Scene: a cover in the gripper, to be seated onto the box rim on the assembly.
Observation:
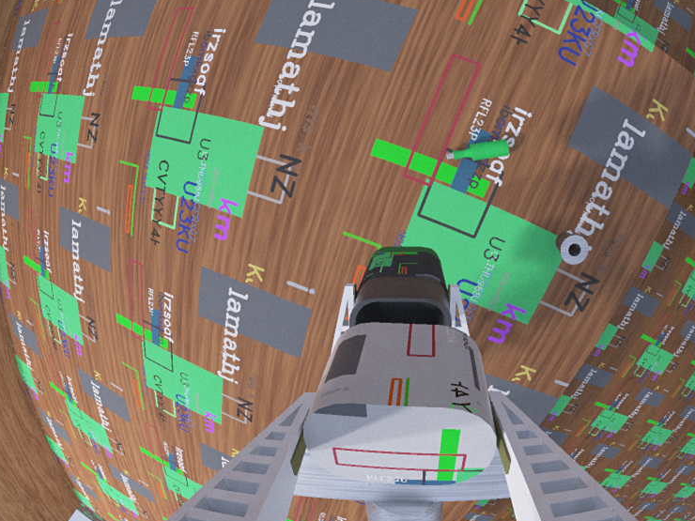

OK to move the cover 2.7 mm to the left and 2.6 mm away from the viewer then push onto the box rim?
No. Swing the cover's back end 2° to the right and 4° toward the viewer, pivoting on its leading end. Then make that move, and slide it straight on.
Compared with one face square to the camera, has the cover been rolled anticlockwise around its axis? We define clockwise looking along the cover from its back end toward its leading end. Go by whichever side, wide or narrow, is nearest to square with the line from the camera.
Yes
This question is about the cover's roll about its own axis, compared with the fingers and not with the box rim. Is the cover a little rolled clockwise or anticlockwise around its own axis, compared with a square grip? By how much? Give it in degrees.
Clockwise, 2°
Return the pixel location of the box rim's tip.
[400, 326]
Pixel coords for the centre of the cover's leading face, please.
[406, 364]
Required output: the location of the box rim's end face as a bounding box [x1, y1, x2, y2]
[349, 298, 451, 352]
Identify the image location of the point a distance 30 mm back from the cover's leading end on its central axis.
[399, 440]
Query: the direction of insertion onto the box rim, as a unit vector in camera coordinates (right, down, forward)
[-0.02, -0.43, 0.90]
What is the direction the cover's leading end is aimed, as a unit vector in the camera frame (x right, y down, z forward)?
[0.02, -0.49, 0.87]
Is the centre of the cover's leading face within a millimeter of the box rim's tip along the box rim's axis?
No
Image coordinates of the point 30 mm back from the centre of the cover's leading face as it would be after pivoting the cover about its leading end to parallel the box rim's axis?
[404, 434]
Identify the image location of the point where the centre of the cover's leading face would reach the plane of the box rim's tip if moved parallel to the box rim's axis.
[407, 320]
